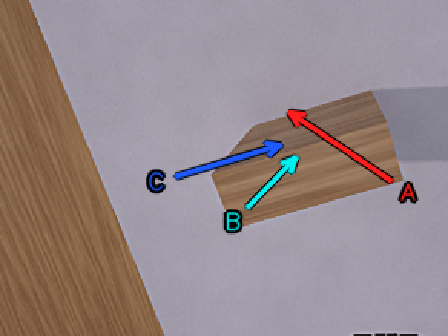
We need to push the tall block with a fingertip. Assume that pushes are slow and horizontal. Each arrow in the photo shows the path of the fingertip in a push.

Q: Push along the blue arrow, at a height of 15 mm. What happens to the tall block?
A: It slides along with almost no turn.
